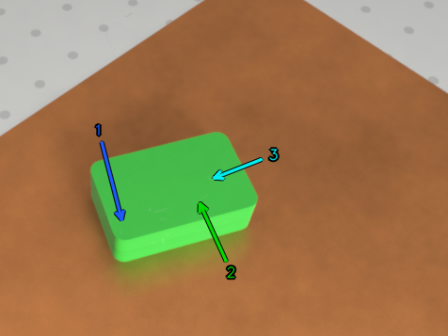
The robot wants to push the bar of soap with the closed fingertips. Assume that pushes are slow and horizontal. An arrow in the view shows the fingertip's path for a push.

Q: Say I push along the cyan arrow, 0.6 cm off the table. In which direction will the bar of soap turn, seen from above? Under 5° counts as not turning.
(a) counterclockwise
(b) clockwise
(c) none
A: c
